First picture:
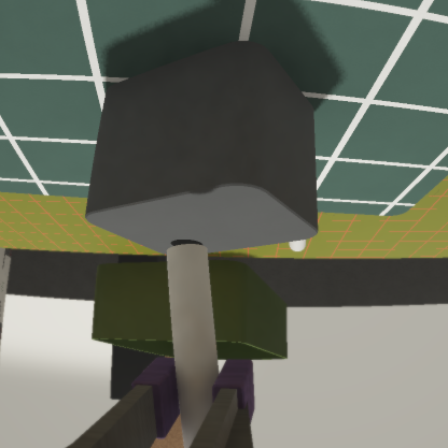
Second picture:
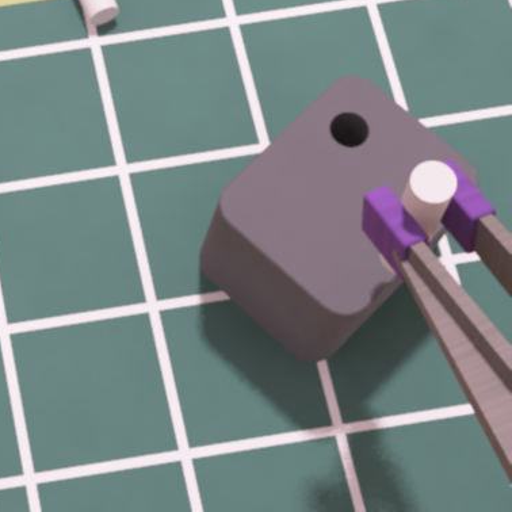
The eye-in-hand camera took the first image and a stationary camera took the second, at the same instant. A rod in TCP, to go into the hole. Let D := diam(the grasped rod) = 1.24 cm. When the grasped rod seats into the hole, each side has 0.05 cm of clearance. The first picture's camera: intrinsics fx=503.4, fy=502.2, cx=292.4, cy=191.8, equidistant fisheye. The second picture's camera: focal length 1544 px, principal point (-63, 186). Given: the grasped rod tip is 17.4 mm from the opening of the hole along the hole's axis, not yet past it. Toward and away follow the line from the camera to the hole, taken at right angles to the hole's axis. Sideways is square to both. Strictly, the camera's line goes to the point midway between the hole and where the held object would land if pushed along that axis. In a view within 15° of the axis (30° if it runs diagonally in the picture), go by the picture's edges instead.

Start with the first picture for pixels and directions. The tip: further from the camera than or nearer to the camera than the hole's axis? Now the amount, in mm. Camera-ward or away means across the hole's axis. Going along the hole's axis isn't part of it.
52.8 mm nearer
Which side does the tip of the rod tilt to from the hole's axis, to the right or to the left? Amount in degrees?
7 deg left
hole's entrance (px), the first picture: (186, 244)
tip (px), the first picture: (186, 250)
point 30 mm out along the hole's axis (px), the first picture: (183, 316)
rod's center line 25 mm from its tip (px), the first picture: (193, 332)
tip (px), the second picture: (400, 255)
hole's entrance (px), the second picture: (349, 129)
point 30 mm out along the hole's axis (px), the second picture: (369, 90)
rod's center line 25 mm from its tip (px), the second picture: (411, 230)
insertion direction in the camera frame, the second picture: [0.03, 0.39, 0.92]
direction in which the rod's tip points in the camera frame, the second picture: [0.14, 0.34, 0.93]
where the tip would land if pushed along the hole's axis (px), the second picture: (386, 273)
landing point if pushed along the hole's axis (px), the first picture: (190, 196)
